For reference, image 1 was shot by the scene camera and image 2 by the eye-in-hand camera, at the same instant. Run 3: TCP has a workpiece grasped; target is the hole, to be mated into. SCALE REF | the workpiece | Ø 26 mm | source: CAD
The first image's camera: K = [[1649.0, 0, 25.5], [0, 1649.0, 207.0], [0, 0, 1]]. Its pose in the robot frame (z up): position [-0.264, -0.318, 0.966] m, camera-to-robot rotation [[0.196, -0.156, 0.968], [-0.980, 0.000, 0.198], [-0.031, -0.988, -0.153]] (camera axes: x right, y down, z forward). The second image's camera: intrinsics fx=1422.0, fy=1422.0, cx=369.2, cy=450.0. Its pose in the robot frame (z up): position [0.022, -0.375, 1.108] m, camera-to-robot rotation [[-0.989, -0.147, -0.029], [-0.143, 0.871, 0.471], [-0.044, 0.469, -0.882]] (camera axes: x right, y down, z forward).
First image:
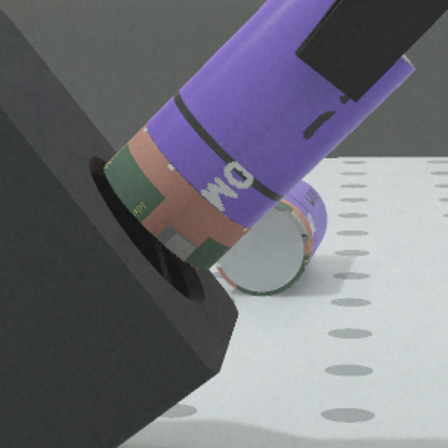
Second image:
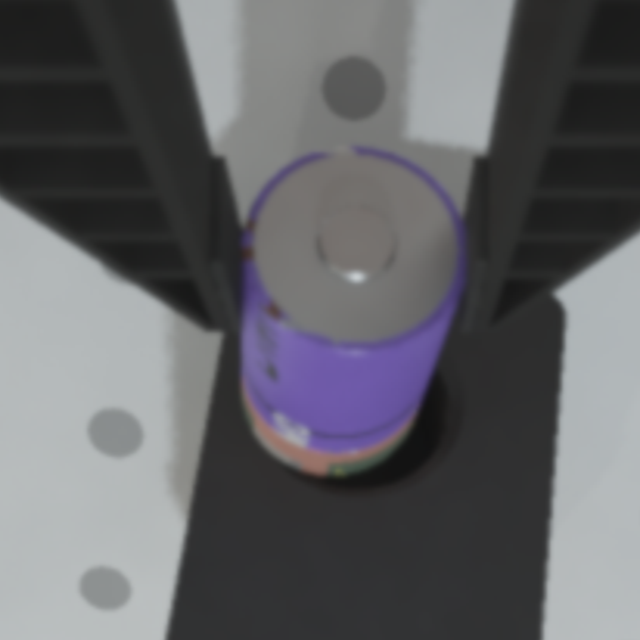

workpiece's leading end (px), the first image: (156, 218)
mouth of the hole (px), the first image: (147, 229)
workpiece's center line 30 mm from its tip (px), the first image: (277, 98)
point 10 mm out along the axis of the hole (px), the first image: (192, 194)
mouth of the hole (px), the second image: (358, 397)
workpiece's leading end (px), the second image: (330, 390)
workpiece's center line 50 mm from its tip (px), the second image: (356, 246)
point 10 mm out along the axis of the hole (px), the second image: (363, 366)
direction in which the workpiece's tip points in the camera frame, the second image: [-0.09, 0.29, 0.95]
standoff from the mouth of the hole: 1.6 mm
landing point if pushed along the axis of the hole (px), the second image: (329, 395)
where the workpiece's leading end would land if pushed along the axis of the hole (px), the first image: (149, 223)
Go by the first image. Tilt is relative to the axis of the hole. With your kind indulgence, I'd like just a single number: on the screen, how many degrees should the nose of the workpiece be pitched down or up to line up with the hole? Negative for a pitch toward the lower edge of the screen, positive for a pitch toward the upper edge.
+6.9°
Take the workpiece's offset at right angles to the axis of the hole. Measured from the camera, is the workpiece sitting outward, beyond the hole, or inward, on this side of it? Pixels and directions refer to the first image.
Outward
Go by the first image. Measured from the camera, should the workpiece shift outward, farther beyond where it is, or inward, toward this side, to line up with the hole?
Inward
